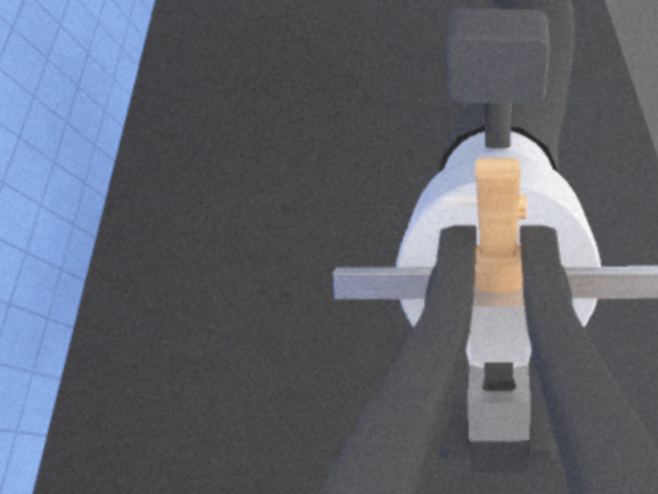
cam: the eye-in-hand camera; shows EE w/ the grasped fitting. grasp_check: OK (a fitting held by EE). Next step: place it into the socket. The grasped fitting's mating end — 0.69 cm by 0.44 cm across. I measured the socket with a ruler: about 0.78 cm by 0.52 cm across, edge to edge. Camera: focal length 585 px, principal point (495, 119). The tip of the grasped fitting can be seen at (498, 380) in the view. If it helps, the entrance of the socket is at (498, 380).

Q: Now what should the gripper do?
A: It's lined up and straight, so guide it straight in.
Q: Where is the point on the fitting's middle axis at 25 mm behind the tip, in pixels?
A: (498, 304)
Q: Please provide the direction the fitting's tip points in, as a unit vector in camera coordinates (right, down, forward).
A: [0.01, 0.88, 0.47]
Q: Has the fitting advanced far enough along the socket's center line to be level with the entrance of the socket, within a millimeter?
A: yes
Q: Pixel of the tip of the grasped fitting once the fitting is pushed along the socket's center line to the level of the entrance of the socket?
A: (498, 380)
